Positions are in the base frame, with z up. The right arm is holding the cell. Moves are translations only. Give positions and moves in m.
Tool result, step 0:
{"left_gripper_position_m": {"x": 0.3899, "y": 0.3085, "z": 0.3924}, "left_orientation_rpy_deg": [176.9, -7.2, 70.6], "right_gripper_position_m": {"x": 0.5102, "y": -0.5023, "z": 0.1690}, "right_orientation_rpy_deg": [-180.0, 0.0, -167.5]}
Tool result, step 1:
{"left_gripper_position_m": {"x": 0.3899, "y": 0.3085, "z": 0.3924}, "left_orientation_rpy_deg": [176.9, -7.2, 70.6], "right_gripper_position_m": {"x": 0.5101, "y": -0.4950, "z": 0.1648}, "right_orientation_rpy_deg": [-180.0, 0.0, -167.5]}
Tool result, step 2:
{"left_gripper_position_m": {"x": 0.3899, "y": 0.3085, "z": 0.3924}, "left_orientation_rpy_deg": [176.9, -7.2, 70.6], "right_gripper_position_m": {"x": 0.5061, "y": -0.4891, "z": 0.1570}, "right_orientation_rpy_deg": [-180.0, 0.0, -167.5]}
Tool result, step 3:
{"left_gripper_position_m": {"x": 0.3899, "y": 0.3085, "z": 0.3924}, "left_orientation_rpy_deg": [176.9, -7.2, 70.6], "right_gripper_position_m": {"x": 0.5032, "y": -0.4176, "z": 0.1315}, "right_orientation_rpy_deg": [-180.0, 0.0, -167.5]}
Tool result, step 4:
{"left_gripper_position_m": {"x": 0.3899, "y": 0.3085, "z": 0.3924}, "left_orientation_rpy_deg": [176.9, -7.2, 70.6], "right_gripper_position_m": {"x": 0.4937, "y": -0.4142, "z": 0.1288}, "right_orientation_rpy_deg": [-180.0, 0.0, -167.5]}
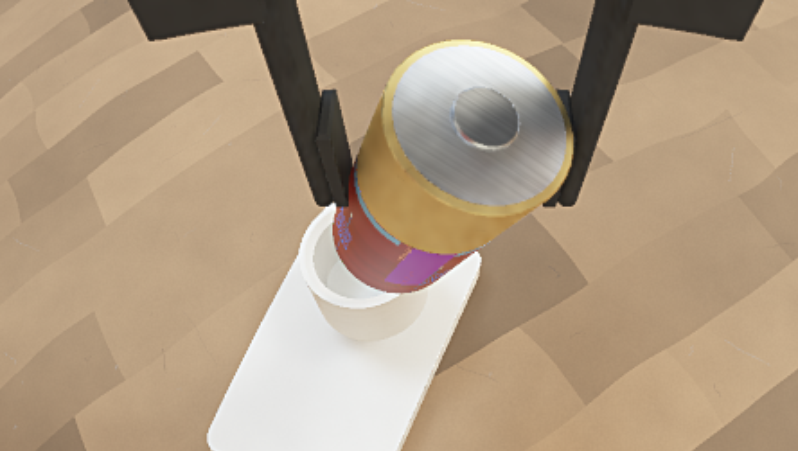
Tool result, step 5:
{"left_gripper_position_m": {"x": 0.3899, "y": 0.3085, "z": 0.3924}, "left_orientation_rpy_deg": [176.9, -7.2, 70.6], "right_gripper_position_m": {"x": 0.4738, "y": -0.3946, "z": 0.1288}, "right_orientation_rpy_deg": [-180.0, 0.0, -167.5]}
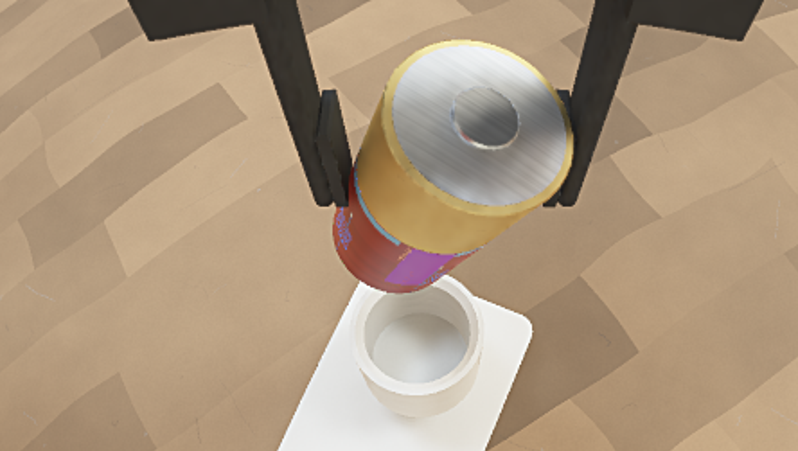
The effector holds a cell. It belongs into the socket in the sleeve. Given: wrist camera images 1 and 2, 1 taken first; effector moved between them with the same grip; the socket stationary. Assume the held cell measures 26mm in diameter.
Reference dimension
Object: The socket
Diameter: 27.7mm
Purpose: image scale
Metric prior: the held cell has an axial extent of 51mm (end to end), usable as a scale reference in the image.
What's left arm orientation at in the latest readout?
[176.9, -7.2, 70.6]
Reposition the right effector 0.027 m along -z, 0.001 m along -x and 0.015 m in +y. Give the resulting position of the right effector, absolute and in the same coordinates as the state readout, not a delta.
{"x": 0.4728, "y": -0.3796, "z": 0.1018}
